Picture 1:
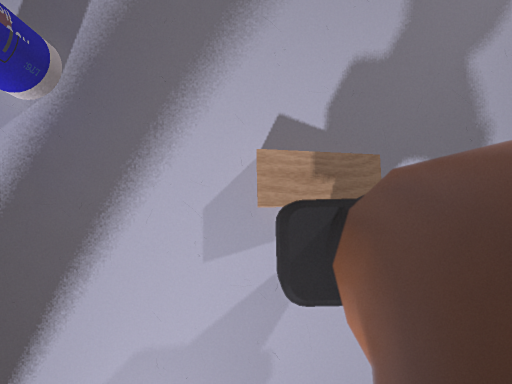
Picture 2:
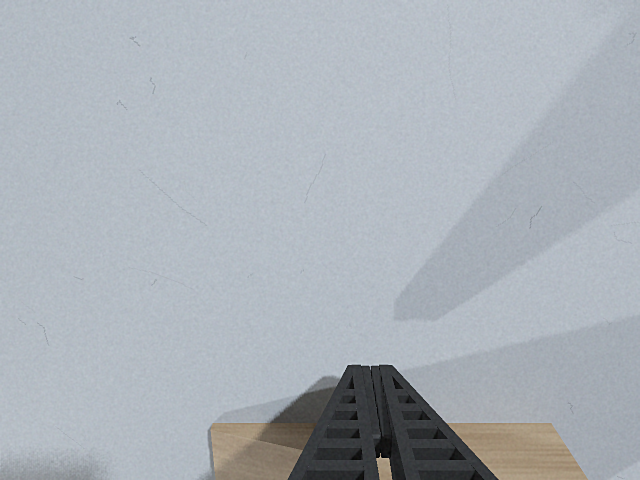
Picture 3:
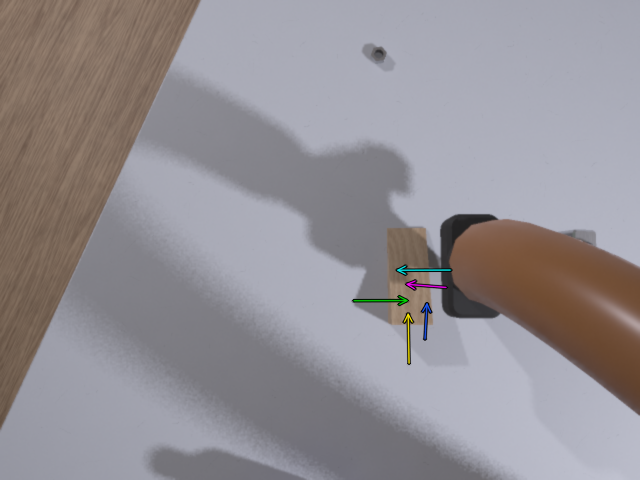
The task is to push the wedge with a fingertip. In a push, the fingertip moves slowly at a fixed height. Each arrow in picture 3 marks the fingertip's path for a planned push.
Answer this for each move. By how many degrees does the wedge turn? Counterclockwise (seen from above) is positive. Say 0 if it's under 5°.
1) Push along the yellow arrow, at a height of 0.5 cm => 0
